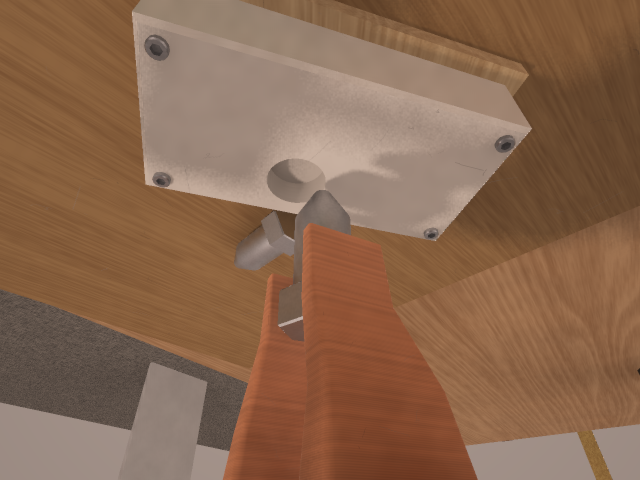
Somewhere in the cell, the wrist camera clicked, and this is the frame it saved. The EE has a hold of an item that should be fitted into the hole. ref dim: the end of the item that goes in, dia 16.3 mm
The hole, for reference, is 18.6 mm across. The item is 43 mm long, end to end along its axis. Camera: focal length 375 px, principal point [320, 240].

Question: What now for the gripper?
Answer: Swing the item's tail end 7 degrees toward the viewer, pivoting on its tip. Shift the item 8.1 mm to the left and 0.8 mm toward the viewer. Then push it straight in.
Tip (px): [322, 195]
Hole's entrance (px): [296, 182]
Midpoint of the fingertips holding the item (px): [320, 263]
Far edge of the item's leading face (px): [322, 200]
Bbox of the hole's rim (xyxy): [266, 158, 325, 202]
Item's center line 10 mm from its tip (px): [322, 222]
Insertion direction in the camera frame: [-0.01, -0.78, 0.63]
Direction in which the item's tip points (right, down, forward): [-0.01, -0.85, 0.53]
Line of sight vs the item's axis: 51 degrees
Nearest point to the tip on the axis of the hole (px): [295, 193]
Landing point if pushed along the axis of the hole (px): [322, 184]
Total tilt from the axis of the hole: 7 degrees
